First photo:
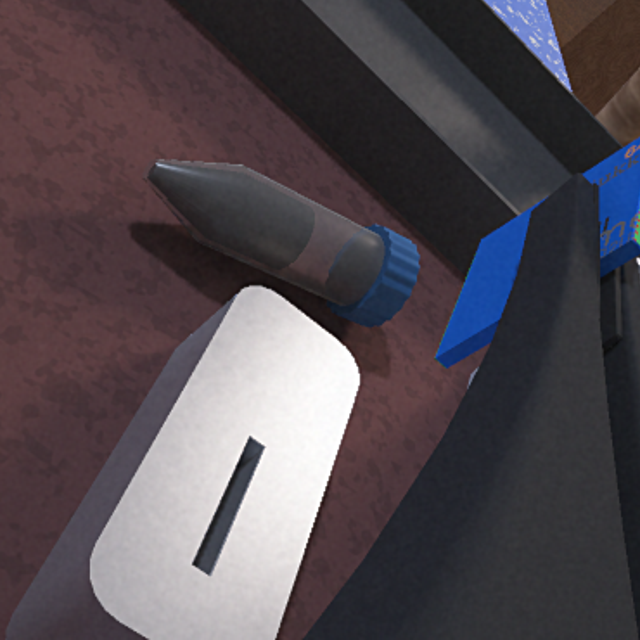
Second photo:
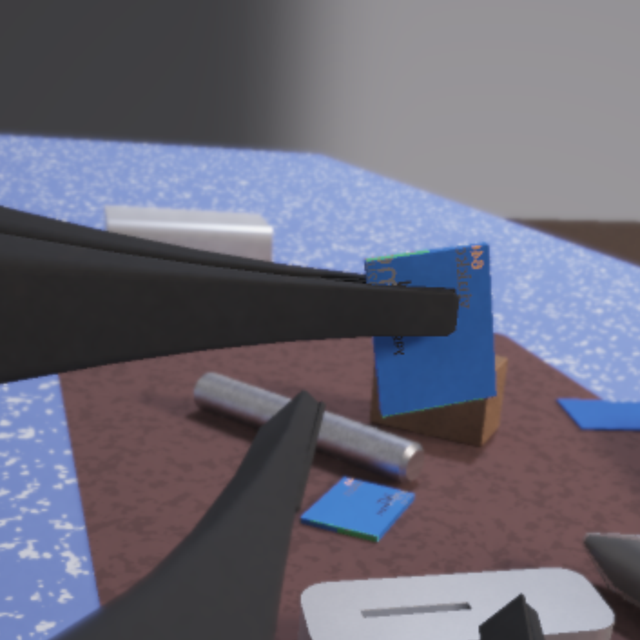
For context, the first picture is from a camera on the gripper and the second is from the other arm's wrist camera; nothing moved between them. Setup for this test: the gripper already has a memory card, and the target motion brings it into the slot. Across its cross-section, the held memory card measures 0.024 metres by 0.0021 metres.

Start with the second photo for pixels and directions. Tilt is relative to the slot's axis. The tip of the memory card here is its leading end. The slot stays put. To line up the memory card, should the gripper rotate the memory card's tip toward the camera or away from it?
Rotate the tip 5.9° toward the camera.
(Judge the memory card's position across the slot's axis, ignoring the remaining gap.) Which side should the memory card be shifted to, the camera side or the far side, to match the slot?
The camera side, 1 mm.
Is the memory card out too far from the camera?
Yes
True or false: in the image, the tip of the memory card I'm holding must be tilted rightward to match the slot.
False
